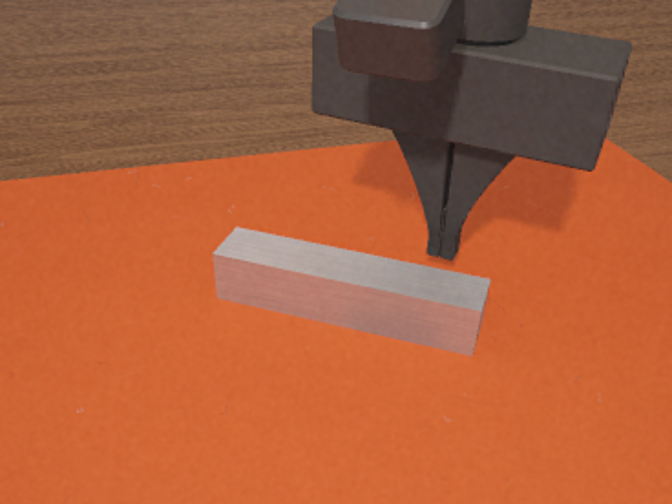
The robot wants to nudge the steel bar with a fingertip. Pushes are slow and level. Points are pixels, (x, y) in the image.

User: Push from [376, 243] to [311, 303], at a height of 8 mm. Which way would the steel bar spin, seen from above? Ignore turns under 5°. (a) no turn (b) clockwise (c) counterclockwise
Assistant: c
